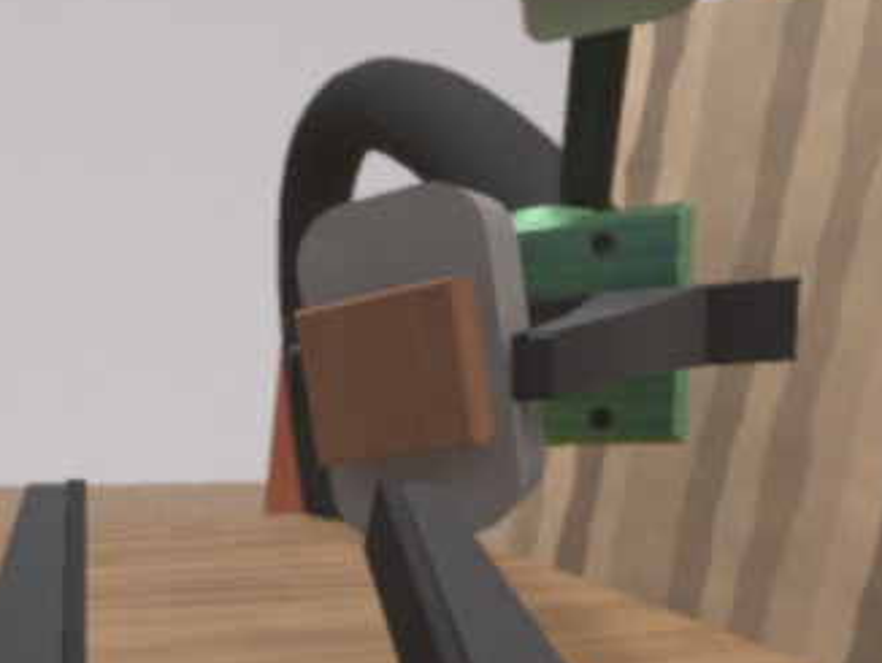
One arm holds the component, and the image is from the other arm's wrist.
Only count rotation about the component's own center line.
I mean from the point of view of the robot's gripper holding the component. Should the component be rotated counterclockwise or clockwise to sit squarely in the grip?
counterclockwise
